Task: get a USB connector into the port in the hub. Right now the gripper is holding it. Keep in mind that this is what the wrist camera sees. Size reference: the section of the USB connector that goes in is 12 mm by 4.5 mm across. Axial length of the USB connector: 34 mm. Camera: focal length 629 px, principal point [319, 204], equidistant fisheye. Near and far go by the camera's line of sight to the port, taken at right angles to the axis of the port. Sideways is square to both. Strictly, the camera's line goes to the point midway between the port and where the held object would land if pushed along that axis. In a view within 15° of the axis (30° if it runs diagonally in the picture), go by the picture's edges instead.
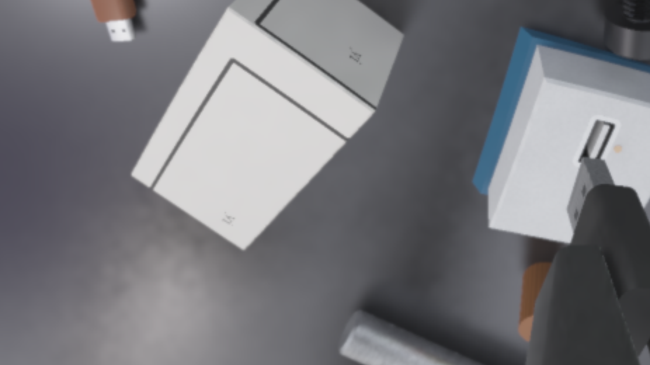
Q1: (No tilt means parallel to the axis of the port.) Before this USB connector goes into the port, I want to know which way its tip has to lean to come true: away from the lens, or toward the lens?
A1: Toward the lens
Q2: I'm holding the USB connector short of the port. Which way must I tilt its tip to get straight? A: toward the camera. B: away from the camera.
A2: A
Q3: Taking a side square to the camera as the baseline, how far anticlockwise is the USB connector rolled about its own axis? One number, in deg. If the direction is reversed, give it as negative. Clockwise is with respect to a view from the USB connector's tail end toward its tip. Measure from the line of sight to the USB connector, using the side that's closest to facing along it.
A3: -31
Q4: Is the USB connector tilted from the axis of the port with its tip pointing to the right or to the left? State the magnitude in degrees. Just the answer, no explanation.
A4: 5° left
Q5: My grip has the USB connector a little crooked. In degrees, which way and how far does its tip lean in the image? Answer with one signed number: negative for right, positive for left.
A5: 5°
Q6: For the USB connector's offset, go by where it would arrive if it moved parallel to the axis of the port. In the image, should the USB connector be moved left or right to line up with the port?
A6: Right
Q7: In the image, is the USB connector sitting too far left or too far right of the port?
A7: Left
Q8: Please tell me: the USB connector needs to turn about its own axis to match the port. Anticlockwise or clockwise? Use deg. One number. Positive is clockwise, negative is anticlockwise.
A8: 5
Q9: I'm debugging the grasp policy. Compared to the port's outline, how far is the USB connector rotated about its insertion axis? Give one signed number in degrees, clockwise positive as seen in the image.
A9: -5°
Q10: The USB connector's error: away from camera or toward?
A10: Toward the camera.
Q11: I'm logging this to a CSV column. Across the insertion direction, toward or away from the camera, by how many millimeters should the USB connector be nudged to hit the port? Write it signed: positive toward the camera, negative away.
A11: -13.5
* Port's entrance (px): [596, 143]
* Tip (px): [585, 184]
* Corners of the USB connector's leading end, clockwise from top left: [582, 156], [605, 158], [587, 211], [565, 209]
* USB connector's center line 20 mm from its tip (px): [610, 260]
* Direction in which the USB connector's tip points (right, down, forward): [0.12, -0.62, 0.78]
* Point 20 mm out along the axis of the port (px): [610, 203]
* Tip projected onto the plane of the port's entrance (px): [566, 100]
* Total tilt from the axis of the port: 6°
